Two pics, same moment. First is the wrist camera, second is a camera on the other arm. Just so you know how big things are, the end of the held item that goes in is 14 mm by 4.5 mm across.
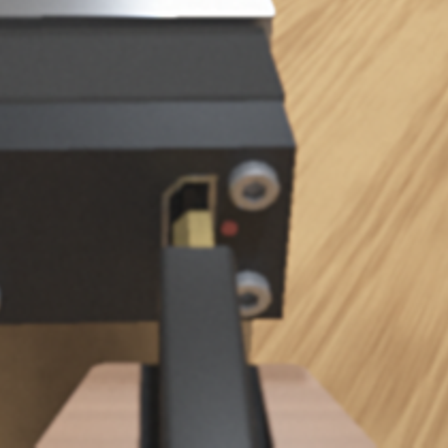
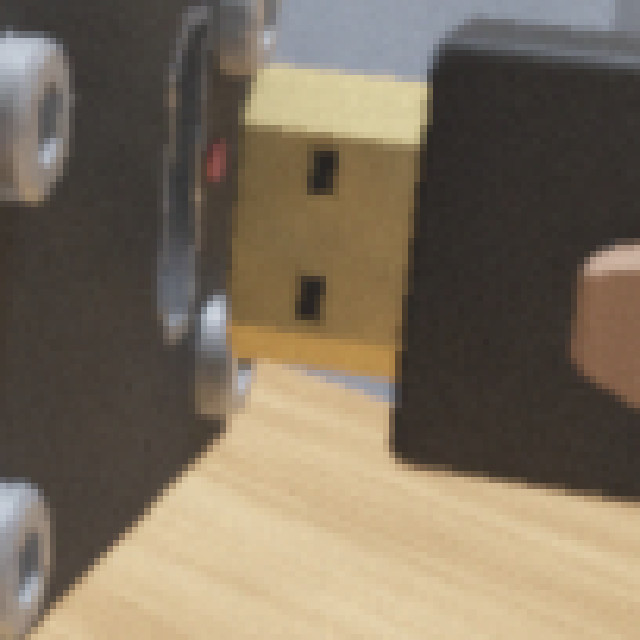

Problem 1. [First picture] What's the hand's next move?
Shift the held item 1.5 mm toward the viewer. Then guide it straight in.
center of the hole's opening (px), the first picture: [188, 227]
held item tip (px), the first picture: [190, 253]
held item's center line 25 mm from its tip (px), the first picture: [202, 437]
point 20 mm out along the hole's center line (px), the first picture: [201, 354]
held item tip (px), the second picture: [242, 214]
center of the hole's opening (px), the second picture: [182, 178]
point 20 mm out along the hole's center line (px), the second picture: [597, 220]
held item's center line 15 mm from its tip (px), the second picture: [550, 257]
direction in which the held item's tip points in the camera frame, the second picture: [-0.94, -0.16, 0.30]
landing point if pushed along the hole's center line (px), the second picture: [181, 208]
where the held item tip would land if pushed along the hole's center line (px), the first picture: [189, 236]
